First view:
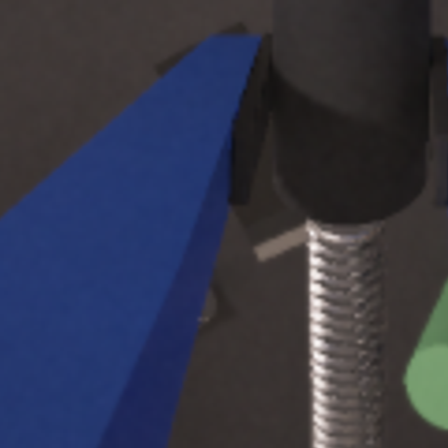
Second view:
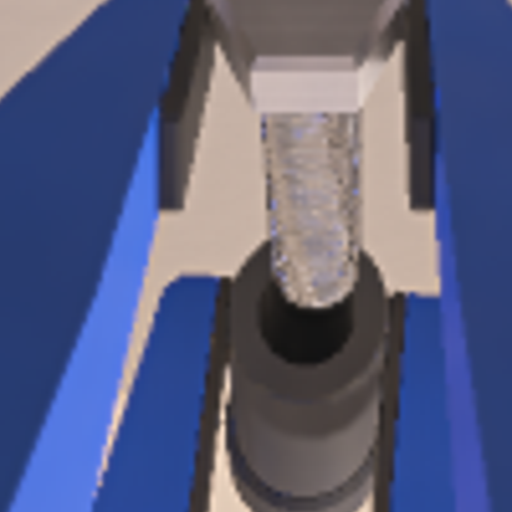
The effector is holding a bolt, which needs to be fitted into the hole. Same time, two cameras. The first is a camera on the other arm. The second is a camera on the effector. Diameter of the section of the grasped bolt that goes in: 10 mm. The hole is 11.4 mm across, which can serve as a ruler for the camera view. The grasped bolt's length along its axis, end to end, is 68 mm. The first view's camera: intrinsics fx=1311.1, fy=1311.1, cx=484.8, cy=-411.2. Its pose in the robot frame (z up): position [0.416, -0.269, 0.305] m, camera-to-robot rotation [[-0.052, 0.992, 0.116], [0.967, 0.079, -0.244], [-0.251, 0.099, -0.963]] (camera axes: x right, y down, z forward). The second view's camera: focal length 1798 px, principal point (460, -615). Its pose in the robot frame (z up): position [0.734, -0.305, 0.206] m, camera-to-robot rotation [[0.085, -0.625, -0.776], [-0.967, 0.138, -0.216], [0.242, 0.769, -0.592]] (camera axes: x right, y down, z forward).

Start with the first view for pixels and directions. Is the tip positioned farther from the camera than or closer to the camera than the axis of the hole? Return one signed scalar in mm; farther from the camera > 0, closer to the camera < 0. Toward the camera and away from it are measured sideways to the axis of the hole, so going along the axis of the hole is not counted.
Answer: 3

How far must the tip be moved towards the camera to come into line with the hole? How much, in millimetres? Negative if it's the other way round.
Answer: 3

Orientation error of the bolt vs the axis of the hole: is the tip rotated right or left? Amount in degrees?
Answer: Left, 1°

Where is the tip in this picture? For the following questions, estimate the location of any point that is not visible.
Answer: (346, 211)

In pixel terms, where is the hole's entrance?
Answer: (350, 176)

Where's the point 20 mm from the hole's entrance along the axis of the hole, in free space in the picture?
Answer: (349, 317)

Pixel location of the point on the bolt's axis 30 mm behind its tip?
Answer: (349, 411)

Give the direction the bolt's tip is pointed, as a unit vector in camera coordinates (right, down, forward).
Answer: [0.01, -0.98, -0.22]

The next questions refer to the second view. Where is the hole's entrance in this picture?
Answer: (307, 311)

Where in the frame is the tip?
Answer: (316, 262)

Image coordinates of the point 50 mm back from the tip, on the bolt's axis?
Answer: (310, 70)

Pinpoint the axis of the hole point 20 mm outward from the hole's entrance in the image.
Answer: (307, 251)

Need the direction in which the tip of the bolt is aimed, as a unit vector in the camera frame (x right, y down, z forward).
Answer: [-0.05, 0.70, 0.71]

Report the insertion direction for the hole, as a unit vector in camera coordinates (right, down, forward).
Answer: [-0.06, 0.69, 0.72]

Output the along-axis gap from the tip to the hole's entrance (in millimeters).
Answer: 7 mm

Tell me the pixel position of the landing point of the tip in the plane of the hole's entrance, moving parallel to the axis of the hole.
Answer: (315, 283)

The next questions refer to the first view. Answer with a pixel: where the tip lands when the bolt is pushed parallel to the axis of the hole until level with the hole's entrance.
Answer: (347, 160)
